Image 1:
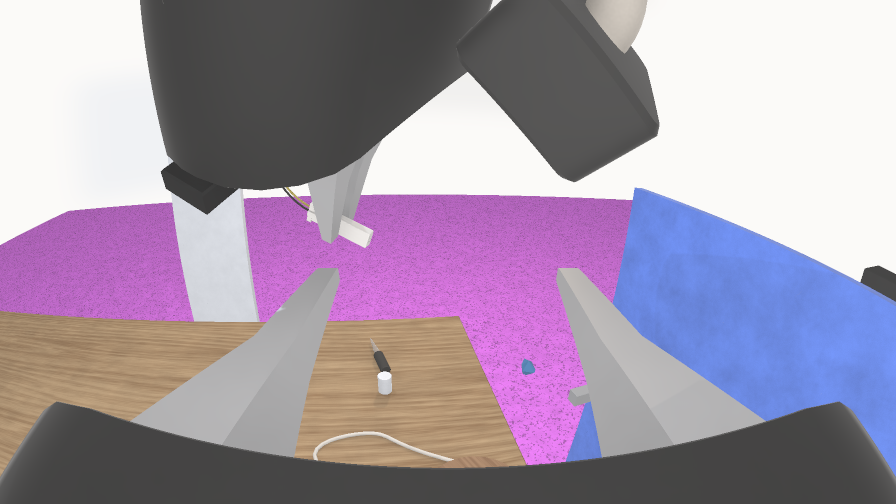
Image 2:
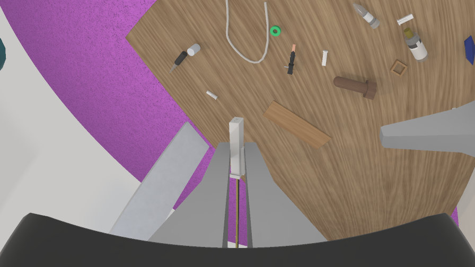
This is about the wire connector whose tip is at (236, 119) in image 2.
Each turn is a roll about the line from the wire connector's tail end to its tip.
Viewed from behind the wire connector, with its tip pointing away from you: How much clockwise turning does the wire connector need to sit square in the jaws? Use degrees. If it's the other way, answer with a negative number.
19
